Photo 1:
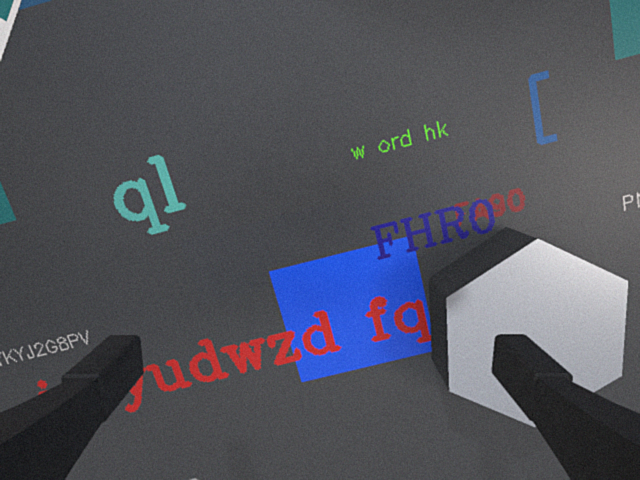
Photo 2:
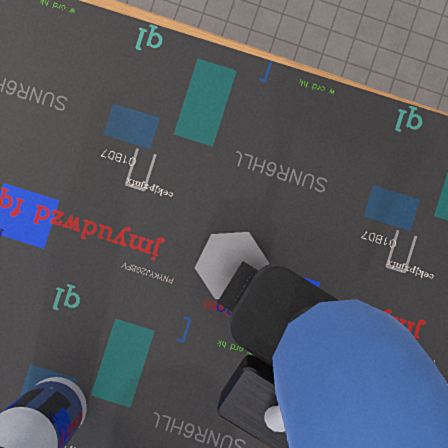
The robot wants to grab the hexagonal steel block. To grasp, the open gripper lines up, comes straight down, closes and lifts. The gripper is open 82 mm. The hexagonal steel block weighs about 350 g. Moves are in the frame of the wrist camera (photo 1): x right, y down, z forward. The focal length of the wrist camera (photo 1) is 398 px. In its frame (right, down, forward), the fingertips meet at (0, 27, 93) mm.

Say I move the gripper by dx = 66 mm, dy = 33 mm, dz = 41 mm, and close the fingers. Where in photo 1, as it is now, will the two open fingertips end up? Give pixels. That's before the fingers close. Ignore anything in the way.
(392, 419) and (634, 418)

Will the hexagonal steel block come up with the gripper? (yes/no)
no
